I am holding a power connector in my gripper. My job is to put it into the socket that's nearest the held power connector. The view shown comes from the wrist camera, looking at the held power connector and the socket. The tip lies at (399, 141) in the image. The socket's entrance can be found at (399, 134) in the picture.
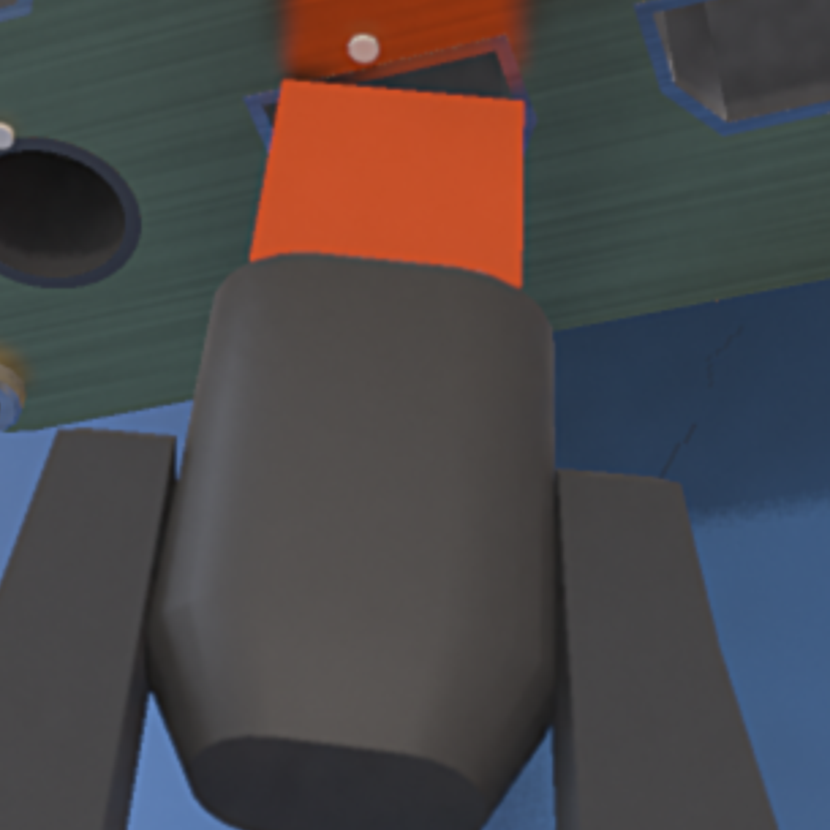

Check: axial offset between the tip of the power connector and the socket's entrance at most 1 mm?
Yes
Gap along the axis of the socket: 0.05 cm
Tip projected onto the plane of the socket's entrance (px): (399, 136)
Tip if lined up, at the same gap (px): (399, 139)

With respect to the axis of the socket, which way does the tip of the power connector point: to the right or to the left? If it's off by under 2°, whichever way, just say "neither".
neither

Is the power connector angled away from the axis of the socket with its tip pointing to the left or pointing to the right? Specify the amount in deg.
Right, 1°

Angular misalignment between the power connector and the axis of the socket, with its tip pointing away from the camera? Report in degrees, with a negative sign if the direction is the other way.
-3

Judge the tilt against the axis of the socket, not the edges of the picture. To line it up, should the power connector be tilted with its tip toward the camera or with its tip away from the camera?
Tilt it 3° with its tip away from the camera.

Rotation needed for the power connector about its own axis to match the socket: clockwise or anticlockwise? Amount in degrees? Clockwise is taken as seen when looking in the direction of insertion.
Anticlockwise, 21°
